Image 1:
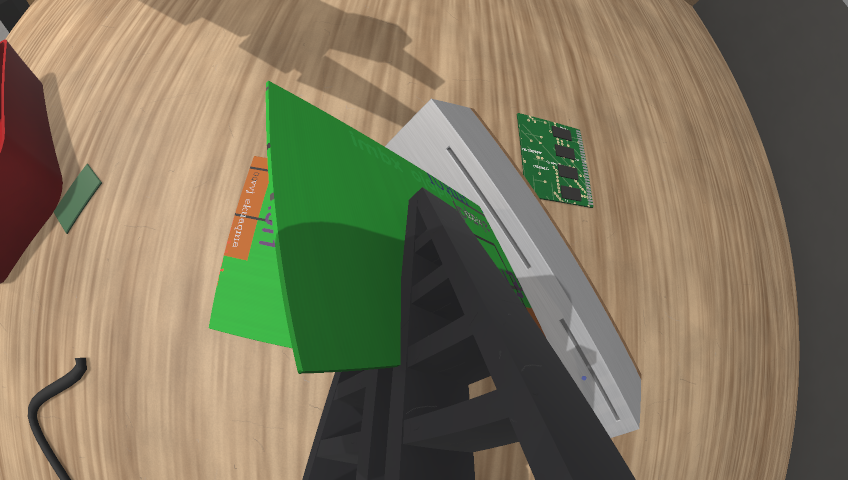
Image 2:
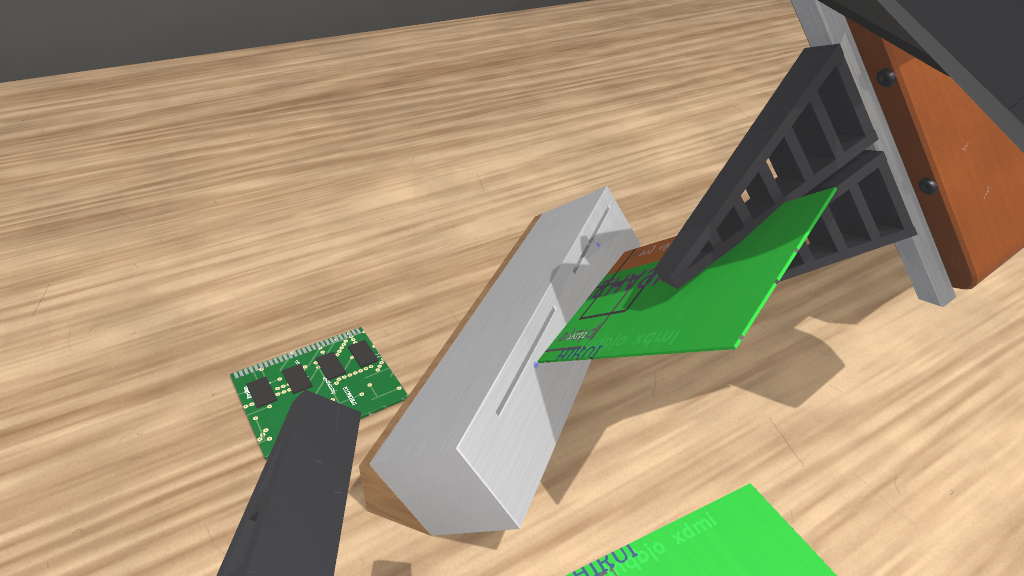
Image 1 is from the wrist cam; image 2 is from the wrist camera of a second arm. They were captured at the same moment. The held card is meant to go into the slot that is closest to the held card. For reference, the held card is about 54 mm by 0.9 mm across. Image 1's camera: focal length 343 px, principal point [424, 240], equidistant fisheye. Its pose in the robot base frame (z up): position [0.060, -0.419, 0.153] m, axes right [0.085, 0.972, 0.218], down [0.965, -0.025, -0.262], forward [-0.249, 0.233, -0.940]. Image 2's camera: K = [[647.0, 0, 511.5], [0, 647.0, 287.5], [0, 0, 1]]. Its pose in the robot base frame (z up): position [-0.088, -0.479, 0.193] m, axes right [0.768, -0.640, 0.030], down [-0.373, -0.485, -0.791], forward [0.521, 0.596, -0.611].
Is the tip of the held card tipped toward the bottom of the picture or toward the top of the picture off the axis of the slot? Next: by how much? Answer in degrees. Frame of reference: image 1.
Down, 25.0 deg

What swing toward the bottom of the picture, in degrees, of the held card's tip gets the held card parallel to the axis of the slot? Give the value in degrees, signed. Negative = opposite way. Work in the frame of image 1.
-25.0

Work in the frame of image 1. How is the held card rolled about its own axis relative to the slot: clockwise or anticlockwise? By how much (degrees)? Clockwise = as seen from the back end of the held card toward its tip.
Anticlockwise, 2.7 deg

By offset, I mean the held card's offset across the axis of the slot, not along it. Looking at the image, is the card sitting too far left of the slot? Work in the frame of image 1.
No

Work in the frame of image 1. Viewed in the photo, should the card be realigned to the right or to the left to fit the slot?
Left

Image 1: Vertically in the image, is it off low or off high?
Low

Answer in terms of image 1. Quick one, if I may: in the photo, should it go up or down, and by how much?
Up, 17.5 mm
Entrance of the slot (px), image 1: [488, 206]
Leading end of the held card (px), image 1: [511, 269]
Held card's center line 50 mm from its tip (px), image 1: [422, 235]
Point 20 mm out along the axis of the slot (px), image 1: [466, 216]
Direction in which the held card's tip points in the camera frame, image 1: [0.59, 0.22, 0.78]
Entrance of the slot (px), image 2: [529, 355]
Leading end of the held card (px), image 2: [583, 304]
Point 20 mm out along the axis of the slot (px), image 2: [579, 342]
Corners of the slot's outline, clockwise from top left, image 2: [553, 307], [555, 310], [500, 414], [497, 410]
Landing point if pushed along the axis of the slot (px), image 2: [551, 314]
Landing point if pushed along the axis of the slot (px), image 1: [523, 258]

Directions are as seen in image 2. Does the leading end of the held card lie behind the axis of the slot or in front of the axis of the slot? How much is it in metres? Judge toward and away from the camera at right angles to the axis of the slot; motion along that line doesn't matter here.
Behind, 0.0197 m

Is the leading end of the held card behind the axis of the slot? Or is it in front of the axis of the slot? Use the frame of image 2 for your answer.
Behind

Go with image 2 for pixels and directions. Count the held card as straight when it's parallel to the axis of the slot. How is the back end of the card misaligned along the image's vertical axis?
Tilted down

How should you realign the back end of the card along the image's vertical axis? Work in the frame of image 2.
Tilt it up
